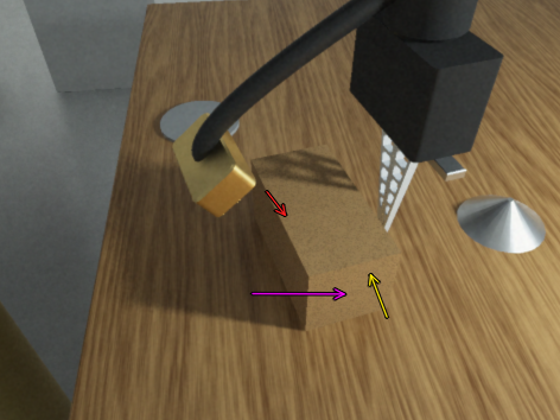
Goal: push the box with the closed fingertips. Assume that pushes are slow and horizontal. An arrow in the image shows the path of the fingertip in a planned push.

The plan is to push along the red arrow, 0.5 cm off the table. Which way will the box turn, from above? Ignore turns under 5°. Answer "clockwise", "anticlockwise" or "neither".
neither
